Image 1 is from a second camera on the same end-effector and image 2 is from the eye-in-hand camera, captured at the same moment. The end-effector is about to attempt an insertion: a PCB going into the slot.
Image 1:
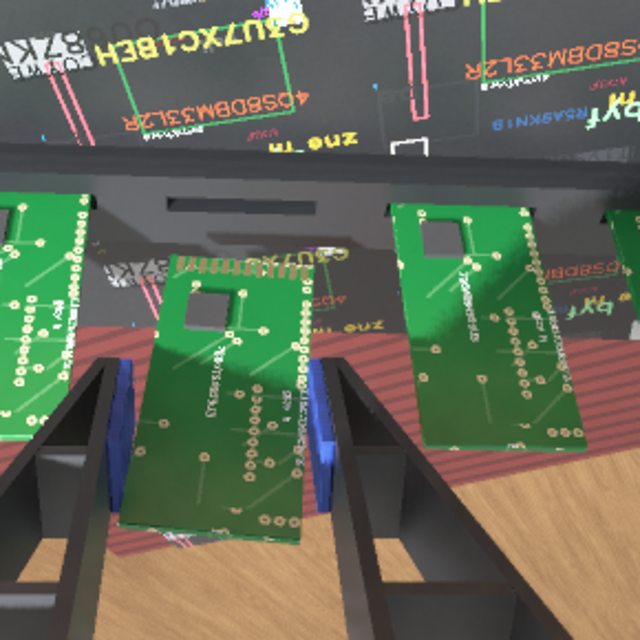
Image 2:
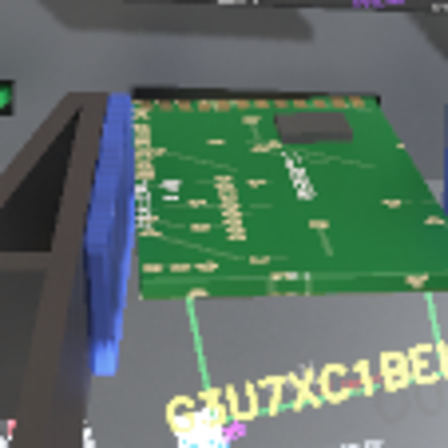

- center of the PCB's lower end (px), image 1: (242, 262)
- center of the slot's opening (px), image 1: (241, 206)
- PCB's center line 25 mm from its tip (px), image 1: (229, 369)
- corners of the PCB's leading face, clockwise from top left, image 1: (171, 254), (314, 264), (313, 271), (171, 260)
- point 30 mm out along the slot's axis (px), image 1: (243, 340)
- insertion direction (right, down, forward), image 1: [0.00, -0.78, 0.62]
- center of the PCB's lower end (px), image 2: (252, 107)
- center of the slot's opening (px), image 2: (254, 107)
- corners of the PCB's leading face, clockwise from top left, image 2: (129, 101), (373, 97), (373, 112), (129, 116)
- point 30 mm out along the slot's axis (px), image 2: (249, 143)
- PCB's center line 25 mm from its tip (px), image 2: (274, 173)
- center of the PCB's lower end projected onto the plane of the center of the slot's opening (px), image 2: (254, 94)
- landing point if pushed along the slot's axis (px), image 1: (241, 211)
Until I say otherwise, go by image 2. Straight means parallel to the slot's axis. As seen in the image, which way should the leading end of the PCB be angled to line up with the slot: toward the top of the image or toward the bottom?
bottom
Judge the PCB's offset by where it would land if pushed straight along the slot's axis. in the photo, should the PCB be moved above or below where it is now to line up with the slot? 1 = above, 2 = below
2
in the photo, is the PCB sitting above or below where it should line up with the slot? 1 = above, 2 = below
1
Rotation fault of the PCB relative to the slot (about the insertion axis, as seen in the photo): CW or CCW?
CCW
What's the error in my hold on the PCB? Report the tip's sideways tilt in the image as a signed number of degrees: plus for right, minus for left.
-6°
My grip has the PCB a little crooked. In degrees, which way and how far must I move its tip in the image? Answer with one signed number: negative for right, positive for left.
-6°
